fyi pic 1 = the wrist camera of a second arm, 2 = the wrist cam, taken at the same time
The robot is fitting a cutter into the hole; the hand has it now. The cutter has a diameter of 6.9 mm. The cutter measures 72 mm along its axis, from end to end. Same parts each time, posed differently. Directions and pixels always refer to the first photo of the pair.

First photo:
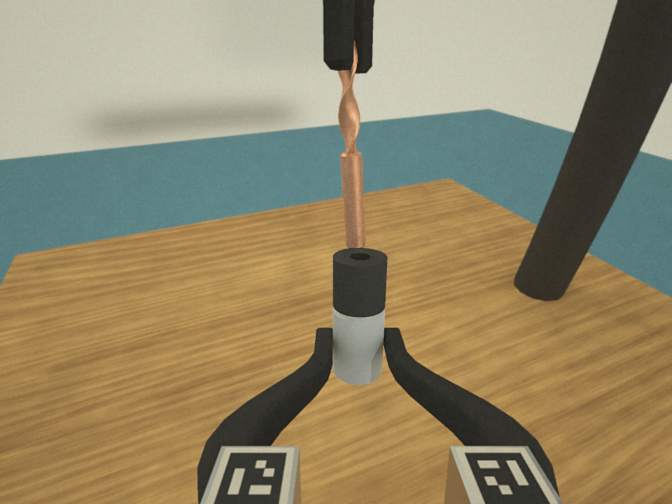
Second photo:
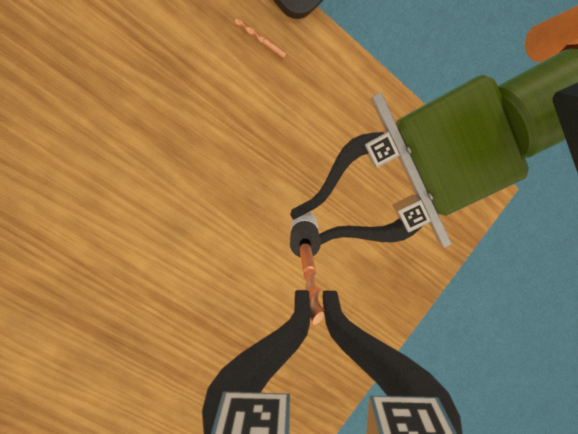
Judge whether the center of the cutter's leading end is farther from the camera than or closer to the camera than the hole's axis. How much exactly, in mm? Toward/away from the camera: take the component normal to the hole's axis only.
Farther, 1 mm

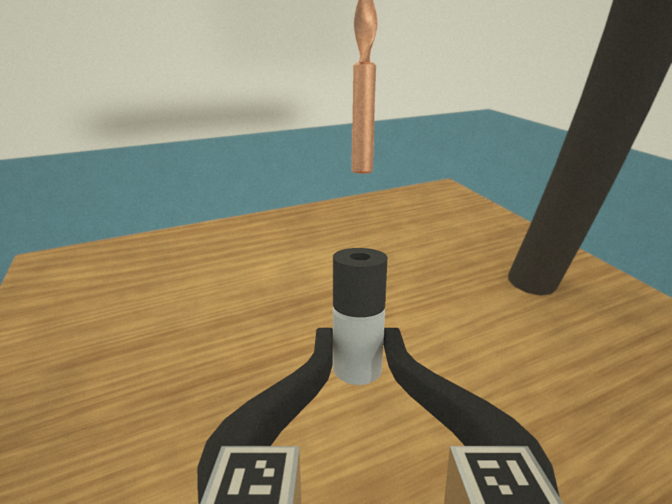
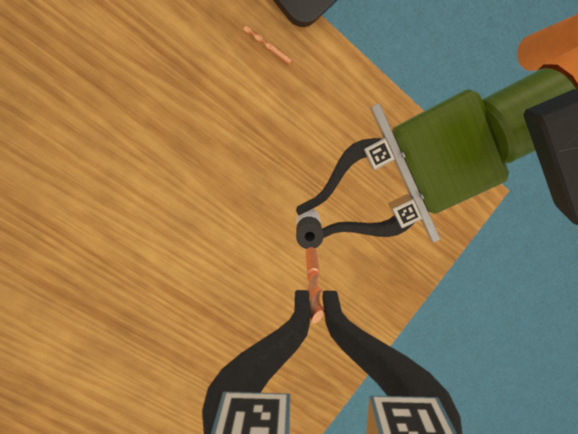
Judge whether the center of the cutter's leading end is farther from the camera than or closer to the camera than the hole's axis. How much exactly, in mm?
0 mm

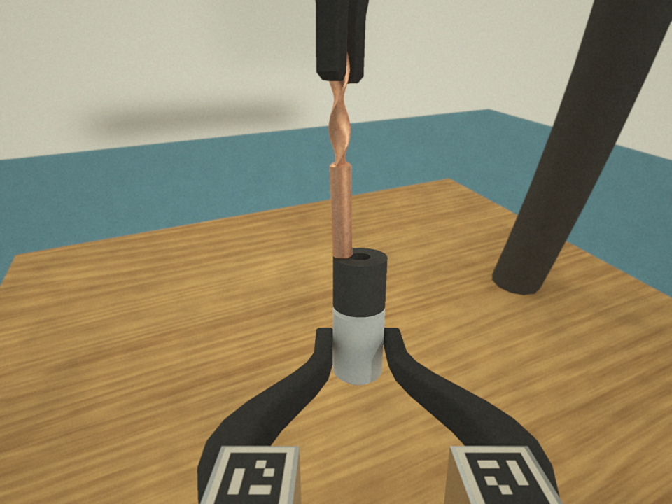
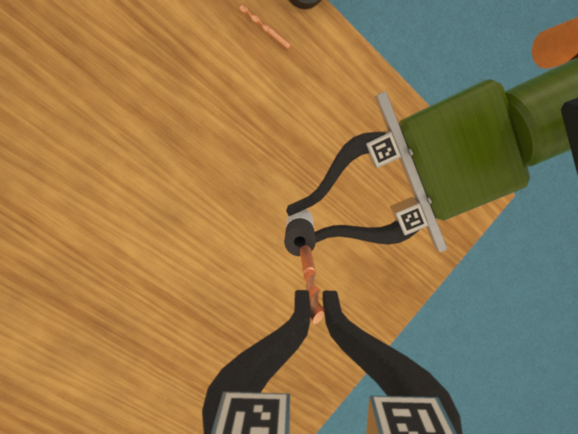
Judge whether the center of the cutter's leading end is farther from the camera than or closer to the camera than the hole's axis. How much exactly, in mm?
Closer, 1 mm

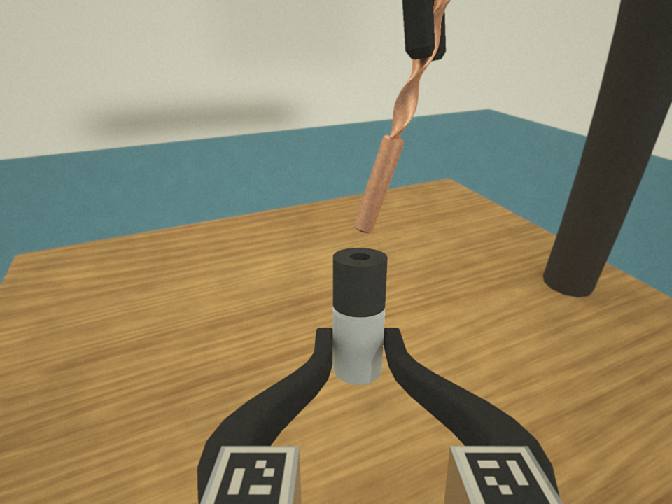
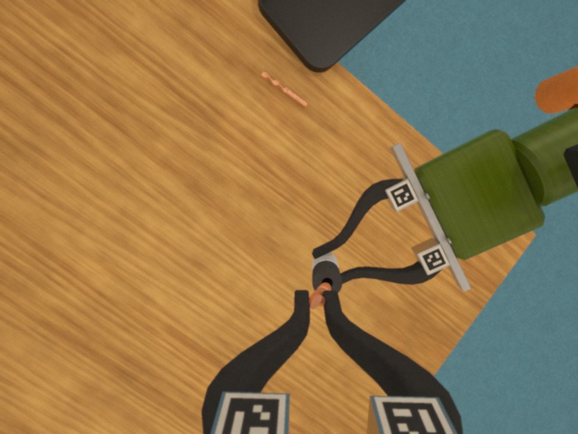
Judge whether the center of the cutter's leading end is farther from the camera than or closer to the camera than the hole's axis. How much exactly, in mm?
Farther, 1 mm

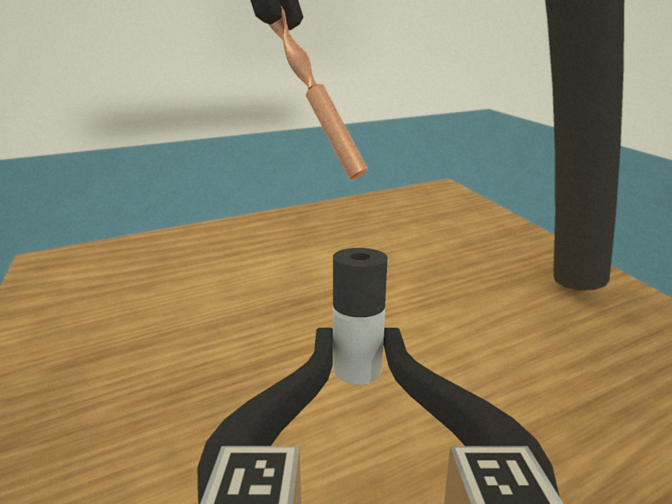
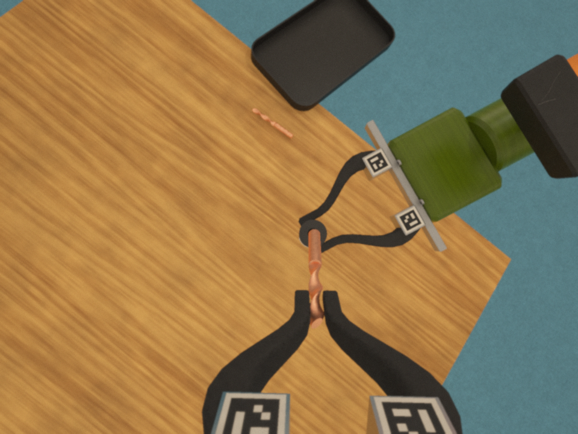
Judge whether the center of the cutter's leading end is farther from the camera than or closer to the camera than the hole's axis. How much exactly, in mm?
Farther, 1 mm
